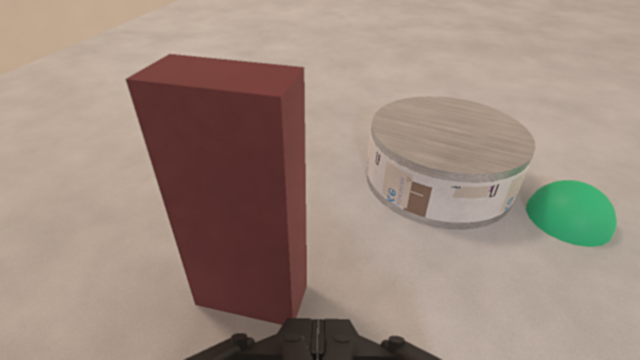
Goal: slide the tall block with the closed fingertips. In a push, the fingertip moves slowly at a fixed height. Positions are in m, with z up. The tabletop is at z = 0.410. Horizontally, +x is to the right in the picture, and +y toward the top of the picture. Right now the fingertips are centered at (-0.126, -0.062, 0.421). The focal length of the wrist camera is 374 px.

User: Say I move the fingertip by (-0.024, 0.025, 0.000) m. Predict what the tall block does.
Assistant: It slides, and turns counterclockwise by about 15° (seen from above).
